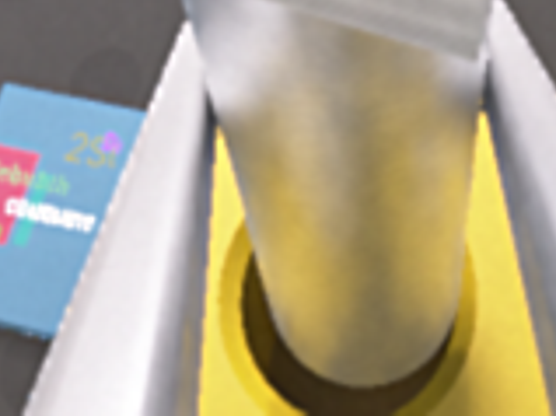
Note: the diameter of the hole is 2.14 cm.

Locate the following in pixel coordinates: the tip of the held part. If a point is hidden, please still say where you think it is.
[363, 279]
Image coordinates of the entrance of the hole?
[347, 292]
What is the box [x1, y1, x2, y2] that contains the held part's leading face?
[281, 192, 446, 373]
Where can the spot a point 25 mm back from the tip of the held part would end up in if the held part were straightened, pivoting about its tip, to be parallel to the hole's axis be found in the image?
[357, 197]
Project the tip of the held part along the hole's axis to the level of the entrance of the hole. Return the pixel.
[364, 283]
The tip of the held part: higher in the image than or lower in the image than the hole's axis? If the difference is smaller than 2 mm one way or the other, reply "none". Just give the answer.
none
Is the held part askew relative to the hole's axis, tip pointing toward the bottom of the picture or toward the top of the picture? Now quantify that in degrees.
Down, 0.3 degrees
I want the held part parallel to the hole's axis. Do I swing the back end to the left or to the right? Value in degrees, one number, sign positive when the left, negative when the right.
-0.1
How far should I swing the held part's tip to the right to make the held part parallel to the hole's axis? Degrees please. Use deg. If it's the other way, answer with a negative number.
-0.1
